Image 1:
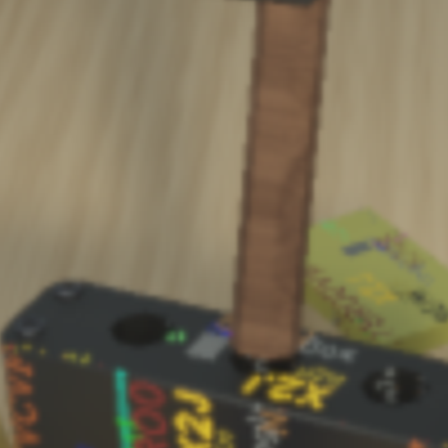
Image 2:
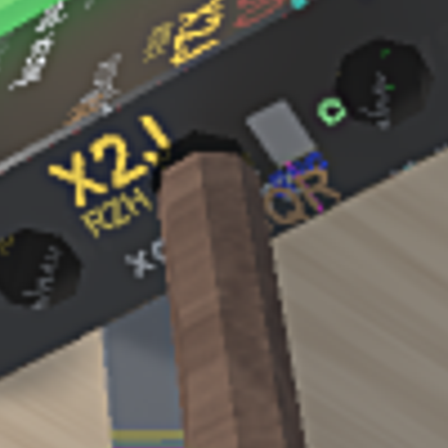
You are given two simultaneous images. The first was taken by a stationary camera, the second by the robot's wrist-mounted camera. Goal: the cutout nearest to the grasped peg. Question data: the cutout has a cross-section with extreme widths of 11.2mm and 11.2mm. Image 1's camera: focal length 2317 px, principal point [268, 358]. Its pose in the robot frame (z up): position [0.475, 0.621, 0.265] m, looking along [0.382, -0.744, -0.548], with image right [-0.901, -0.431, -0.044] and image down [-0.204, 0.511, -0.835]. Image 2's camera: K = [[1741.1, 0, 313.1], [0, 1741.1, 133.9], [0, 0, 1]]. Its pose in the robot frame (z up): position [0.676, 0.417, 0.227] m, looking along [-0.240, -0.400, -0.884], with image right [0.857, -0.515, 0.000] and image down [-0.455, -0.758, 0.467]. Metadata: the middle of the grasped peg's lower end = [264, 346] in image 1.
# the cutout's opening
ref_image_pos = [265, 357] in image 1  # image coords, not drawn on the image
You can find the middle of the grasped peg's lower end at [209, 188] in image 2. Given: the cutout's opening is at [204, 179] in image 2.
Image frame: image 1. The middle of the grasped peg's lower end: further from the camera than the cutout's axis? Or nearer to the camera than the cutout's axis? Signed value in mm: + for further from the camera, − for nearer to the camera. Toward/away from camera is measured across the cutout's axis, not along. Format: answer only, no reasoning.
+1
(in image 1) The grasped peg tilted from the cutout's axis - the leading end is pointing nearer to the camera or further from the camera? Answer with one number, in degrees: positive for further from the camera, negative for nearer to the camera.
-14.3
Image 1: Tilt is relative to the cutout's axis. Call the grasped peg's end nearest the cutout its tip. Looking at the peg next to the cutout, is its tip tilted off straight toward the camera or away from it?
Its tip is tilted off toward the camera.
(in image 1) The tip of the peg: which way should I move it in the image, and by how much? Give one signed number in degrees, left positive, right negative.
-7.5°
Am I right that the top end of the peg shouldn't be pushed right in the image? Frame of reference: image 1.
Yes
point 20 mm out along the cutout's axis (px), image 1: [259, 250]
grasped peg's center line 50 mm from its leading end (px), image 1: [290, 39]
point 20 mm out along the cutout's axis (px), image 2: [192, 278]
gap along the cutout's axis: 2 mm
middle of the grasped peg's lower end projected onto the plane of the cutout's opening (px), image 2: [209, 181]
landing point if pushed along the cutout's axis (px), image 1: [264, 355]
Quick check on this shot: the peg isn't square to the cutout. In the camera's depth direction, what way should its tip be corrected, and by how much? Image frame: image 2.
Away from the camera, 12.9°
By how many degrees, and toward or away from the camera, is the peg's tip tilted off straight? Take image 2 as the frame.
12.9 degrees, toward the camera.
